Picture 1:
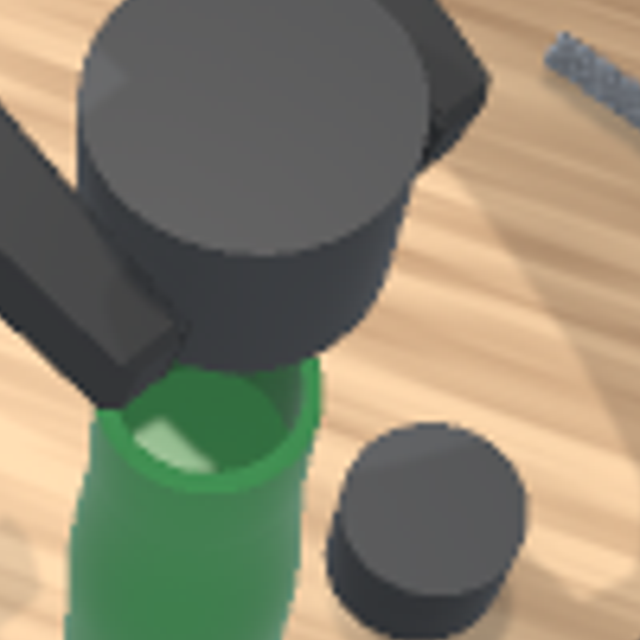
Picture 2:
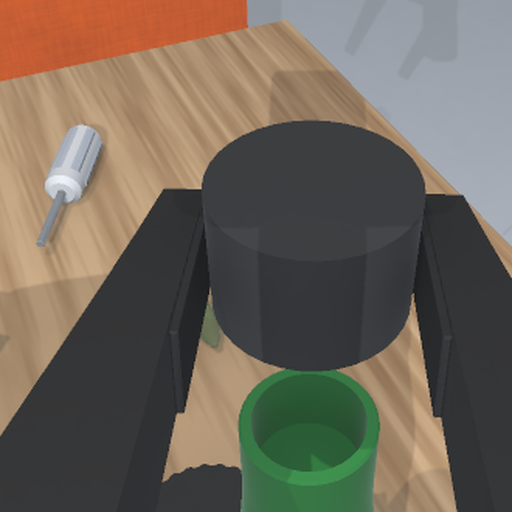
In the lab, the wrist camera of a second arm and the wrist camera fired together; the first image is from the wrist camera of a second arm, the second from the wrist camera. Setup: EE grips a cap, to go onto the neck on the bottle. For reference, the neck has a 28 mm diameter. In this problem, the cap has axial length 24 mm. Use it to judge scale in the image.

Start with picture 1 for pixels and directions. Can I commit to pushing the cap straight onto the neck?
Yes. It's lined up and straight, so push it straight on.
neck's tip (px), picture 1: (209, 385)
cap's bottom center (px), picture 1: (234, 232)
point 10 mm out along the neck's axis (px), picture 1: (214, 346)
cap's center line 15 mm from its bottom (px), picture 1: (246, 152)
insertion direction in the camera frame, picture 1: [-0.01, 0.33, 0.94]
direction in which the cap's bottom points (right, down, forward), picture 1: [-0.01, 0.33, 0.94]
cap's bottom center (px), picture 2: (311, 293)
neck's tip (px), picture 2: (309, 420)
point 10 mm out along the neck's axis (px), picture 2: (309, 388)
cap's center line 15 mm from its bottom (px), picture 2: (313, 227)
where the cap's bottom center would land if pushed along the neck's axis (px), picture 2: (309, 418)
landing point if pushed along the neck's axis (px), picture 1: (210, 387)
